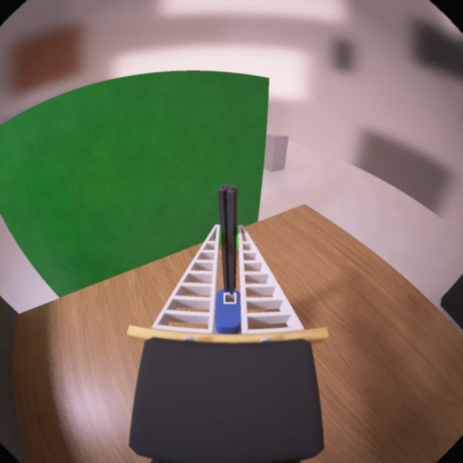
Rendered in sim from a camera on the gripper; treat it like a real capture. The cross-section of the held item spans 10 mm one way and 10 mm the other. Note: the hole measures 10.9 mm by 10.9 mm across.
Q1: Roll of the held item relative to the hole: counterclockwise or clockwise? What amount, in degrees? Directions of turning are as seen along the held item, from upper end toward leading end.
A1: Can't tell exactly from this view: probably between 42° clockwise and 11° clockwise. A closer look or another angle would help.
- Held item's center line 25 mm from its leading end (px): (229, 276)

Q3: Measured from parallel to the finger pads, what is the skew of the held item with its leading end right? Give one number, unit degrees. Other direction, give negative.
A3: 1
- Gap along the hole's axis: 12.1 mm
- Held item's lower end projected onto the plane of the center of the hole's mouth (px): (230, 295)

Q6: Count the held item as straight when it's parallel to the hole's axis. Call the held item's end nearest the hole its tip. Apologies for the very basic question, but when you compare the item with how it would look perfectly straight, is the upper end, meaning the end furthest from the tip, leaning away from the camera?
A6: No

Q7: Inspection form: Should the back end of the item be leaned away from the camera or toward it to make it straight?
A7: The back end should be leaned 2° away from the camera.
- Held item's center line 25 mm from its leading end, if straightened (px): (230, 275)
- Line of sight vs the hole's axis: 32°
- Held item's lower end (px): (230, 289)

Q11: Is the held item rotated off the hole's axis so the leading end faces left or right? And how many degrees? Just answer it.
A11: 1° right

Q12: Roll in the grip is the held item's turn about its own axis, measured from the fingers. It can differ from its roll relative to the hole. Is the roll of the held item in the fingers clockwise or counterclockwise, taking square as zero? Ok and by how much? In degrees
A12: Unclear from this view: somewhere between 45° clockwise and 13° clockwise. A closer look or another angle would help.
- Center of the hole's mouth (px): (230, 298)
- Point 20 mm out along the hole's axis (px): (230, 288)
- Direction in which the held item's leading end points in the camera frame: [0.02, 0.75, 0.66]
